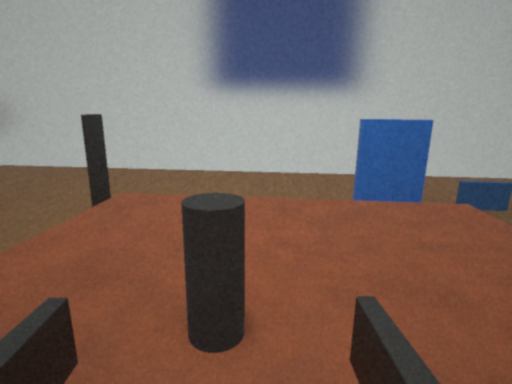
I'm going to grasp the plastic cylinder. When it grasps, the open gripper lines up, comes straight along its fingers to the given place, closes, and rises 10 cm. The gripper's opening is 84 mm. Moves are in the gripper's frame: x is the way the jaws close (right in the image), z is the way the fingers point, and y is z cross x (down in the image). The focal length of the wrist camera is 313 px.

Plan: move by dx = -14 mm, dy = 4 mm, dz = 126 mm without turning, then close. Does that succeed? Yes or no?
No
